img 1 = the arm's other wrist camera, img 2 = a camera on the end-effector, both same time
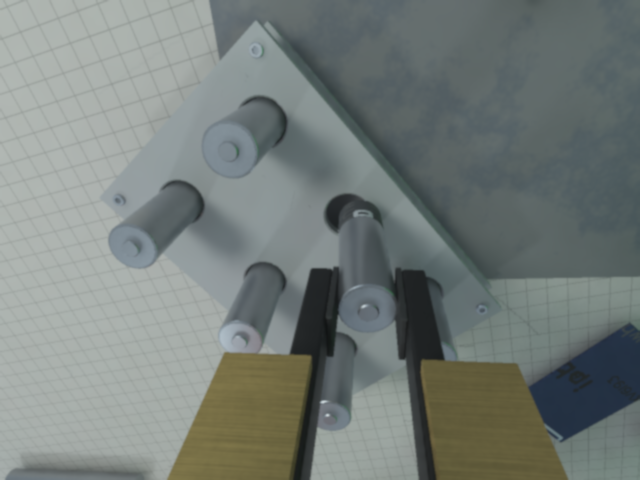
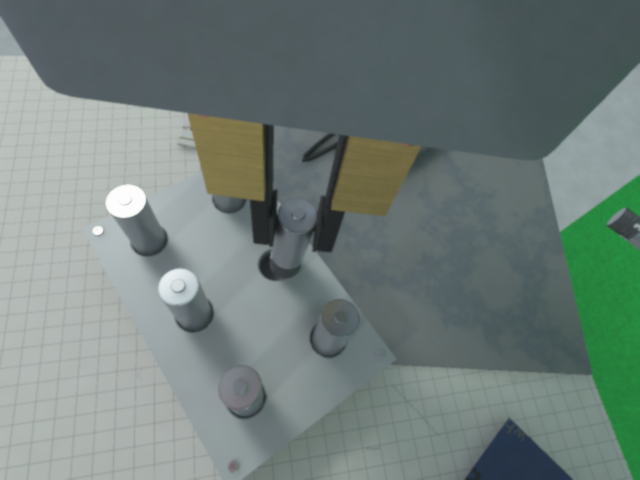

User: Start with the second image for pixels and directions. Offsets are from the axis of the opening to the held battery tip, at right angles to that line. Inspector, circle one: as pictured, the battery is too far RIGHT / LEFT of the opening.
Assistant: Right
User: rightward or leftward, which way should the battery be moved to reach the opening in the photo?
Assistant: leftward
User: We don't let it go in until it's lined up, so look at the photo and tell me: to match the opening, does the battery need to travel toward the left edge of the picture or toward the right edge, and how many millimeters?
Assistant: Toward the left edge, 4.2 mm
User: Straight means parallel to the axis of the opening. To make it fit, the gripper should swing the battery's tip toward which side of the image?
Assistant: Right
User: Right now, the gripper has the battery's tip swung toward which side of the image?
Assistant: Left
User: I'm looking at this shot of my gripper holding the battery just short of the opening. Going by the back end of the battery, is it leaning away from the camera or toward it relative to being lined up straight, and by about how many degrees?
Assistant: Toward the camera, 2°
